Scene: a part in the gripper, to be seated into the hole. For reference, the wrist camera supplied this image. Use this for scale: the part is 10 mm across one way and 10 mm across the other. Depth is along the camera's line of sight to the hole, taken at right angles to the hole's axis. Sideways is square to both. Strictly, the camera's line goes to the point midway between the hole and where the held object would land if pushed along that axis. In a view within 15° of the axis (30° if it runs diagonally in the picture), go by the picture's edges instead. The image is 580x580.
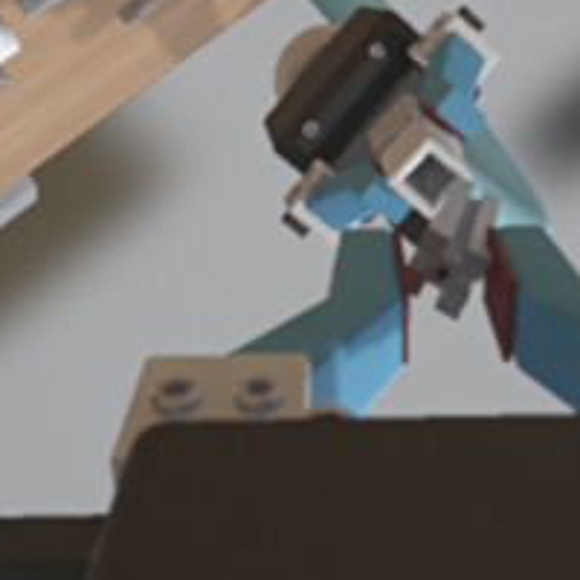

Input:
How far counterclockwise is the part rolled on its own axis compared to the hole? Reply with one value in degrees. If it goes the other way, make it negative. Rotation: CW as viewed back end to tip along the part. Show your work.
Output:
Across its tip, its midline runs from [449, 195] to [489, 217]
Matched to the hole, that would run from [452, 190] to [485, 221]
So it's rolled about 14° counterclockwise
Answer: 14

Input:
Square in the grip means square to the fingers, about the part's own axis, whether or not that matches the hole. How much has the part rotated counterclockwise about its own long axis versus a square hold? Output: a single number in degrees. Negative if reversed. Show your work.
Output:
Across its tip, its midline runs from [449, 195] to [489, 217]
Square in the fingers, that would run from [446, 205] to [492, 206]
So it's rolled about 29° clockwise
Answer: -29

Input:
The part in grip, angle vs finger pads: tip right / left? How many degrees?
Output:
Right, 12°

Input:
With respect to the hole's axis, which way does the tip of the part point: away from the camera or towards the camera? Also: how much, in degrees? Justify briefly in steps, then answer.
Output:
Tip at [469, 206]
50 mm back along its center line: [452, 247]
If it were straight, that would be at [528, 314]
The difference has a component of 84.1 px towards the camera
At about 5.38 px/mm, that's 84.1 / 5.38 = 15.6 mm
Its back end leans asin(15.6 / 50) = 18° that way, so its tip points away from the camera
Answer: Away, 18°

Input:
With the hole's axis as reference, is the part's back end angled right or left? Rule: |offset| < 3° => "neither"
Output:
Left

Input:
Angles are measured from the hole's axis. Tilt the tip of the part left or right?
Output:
Left
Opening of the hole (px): [430, 179]
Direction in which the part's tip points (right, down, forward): [0.19, -0.08, 0.98]
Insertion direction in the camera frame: [-0.06, -0.30, 0.95]
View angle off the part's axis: 8°
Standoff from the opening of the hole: 27.8 mm
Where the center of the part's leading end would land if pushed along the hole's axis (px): [447, 166]
